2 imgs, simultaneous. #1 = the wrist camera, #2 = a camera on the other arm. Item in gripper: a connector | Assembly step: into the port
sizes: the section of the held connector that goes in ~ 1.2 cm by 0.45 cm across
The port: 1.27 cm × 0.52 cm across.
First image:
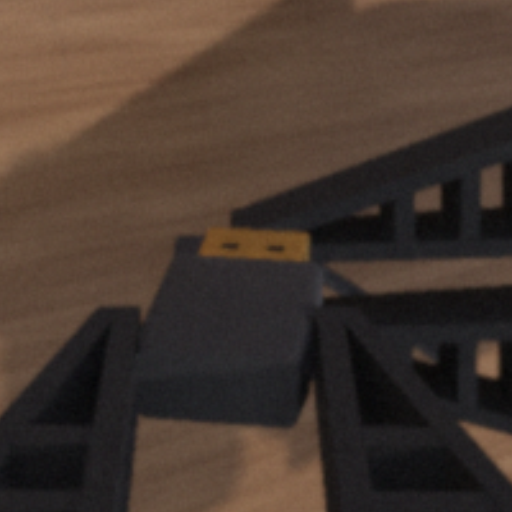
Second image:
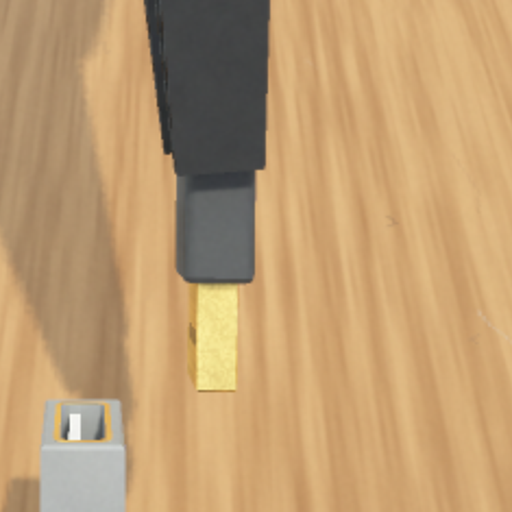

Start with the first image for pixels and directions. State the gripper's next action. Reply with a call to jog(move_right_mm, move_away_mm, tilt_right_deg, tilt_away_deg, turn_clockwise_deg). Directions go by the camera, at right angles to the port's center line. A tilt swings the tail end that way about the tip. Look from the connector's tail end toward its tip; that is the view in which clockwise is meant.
jog(-3.1, 14.5, 7, 1, -1)
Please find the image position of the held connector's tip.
(258, 247)
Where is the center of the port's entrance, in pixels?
(235, 341)
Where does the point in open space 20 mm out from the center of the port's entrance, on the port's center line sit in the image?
(235, 424)
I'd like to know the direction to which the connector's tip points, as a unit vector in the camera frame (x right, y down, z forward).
[0.13, -0.14, 0.98]
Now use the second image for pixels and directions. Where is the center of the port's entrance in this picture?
(82, 421)
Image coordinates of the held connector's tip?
(210, 382)
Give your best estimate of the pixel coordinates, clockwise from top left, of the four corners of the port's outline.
(61, 403), (104, 403), (106, 440), (59, 440)
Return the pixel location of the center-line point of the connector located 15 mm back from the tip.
(212, 251)
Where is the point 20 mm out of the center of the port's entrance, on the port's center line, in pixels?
(82, 253)
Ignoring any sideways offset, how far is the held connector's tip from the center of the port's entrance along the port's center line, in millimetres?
5.5 mm
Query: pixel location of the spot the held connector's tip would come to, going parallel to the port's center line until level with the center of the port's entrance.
(210, 429)
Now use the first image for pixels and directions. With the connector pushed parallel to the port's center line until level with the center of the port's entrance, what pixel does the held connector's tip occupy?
(257, 230)
